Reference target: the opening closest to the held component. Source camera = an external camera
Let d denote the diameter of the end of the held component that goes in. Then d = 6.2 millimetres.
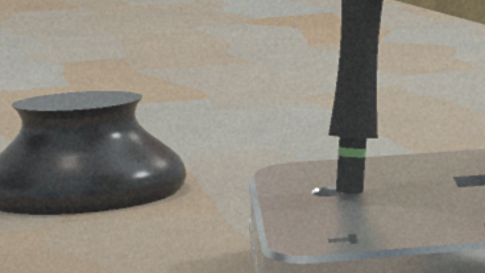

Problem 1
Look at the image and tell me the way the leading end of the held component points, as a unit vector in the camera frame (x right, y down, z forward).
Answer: [-0.07, 1.00, 0.04]
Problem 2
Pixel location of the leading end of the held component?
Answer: (349,192)
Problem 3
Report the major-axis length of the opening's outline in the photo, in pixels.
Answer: 29 px
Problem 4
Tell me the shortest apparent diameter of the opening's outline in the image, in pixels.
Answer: 9 px
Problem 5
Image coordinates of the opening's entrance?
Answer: (327,191)
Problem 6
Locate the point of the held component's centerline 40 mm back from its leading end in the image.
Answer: (361,13)
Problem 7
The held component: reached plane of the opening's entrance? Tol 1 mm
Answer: Yes
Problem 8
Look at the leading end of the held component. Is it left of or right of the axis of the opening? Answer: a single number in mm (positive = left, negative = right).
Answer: -4.9
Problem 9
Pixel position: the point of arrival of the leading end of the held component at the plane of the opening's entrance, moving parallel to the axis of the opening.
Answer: (349,195)
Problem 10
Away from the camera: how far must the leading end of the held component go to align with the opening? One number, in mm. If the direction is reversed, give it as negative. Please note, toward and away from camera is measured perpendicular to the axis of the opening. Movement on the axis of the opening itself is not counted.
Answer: 3.4
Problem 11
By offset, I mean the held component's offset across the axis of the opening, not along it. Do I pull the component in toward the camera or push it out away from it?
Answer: Push it out away from the camera, 3.4 mm.
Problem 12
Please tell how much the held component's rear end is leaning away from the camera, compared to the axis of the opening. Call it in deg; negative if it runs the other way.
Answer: 12
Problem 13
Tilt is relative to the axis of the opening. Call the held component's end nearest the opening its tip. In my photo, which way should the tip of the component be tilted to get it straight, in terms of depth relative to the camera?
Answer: Away from the camera
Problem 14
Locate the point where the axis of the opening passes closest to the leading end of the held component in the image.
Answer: (327,188)
